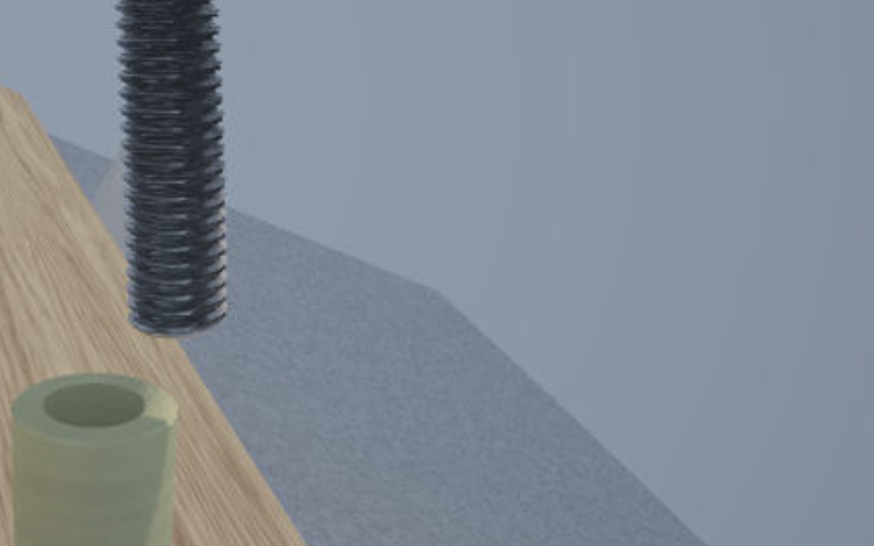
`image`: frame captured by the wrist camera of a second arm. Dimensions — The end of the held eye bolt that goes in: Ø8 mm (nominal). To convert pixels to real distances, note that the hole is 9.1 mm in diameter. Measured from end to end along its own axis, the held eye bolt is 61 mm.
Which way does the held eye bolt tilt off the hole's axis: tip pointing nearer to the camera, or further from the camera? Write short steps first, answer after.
If it were straight, the held eye bolt would be seen about 69° from end-on
It's seen about 67° from end-on
Its tail end leans 69 - 67 = 2° nearer to the camera, so its tip points further from the camera
Answer: Further
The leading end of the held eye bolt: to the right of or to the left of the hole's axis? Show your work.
Tip at (177, 320), hole at (94, 404)
Gap along the axis ≈ 10.9 mm
Pushed straight in, it lands at (173, 442)
Its miss has a component of 79.8 px to the right
Scale that way ≈ 11.78 px/mm
Offset = 79.8 / 11.78 = 6.8 mm
Answer: Right
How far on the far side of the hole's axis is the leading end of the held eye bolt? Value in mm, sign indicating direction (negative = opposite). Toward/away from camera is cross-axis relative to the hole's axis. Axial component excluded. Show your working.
Tip at (177, 320), hole at (94, 404)
Gap along the axis ≈ 10.9 mm
Pushed straight in, it lands at (173, 442)
Its miss has a component of 36.5 px nearer to the camera
Scale that way ≈ 5.23 px/mm
Offset = 36.5 / 5.23 = 7.0 mm
Answer: -7.0
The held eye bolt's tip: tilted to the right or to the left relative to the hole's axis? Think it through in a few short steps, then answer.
Tip at (177, 320)
20 mm back along its center line: (169, 67)
If it were straight, that would be at (181, 65)
The difference has a component of 12.5 px to the left
At about 13.52 px/mm, that's 12.5 / 13.52 = 0.9 mm
Its tail end leans asin(0.9 / 20) = 3° that way, so its tip points to the right
Answer: Right
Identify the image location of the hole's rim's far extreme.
(96, 383)
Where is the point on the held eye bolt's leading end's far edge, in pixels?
(175, 301)
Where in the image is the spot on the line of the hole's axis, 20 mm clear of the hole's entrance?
(94, 185)
